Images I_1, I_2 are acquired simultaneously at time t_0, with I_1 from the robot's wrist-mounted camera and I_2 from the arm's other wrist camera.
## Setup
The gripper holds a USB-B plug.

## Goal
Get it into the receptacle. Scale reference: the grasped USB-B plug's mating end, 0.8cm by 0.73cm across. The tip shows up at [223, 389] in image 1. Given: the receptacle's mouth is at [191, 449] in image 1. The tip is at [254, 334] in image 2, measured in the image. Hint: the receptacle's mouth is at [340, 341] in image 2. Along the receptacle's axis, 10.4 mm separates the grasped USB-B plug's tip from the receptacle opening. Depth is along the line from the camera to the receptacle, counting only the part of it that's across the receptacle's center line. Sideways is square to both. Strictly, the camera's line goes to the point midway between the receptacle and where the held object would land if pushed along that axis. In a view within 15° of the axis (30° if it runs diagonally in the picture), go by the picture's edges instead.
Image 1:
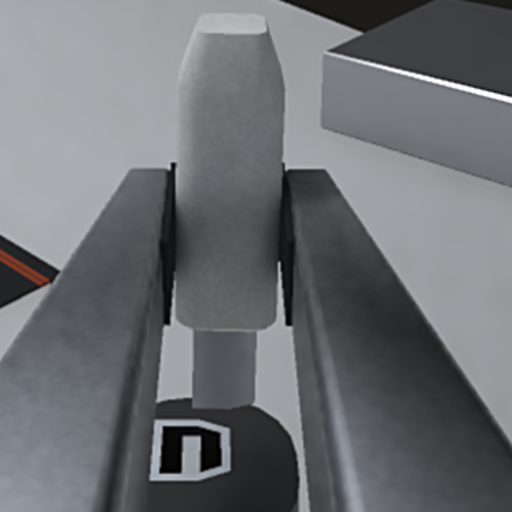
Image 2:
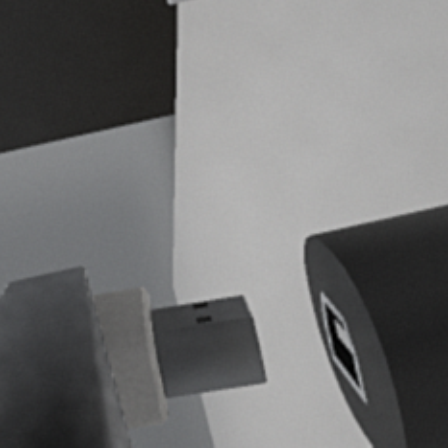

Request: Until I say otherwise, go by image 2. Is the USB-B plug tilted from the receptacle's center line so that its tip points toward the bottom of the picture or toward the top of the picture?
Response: Down
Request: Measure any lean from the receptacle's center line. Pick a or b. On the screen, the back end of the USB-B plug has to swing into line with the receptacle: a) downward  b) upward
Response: a
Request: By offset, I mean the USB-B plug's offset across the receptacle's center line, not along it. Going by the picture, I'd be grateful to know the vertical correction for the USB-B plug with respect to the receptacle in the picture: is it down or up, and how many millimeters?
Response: Down, 2.8 mm
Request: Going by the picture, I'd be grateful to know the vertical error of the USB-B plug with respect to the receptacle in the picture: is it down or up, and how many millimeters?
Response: Up, 2.8 mm
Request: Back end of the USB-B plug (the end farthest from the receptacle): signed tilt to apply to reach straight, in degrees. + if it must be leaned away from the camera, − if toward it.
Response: -3°
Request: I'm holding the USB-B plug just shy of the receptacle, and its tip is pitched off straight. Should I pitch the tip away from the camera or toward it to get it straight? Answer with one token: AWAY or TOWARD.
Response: AWAY
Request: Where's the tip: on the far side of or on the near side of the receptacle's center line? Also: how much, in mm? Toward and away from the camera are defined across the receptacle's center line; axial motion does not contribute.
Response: 3.4 mm to the near side
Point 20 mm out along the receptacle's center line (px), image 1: [188, 313]
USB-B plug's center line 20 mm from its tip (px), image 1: [227, 237]
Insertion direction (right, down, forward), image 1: [0.01, 0.94, 0.34]
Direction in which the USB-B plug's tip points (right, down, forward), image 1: [-0.02, 0.96, 0.26]
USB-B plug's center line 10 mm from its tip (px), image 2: [173, 347]
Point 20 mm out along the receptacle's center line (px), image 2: [182, 377]
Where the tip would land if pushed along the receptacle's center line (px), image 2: [338, 315]
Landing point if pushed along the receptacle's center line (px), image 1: [223, 458]
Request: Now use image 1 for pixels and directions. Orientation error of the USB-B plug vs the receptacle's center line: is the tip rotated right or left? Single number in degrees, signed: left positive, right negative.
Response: 1
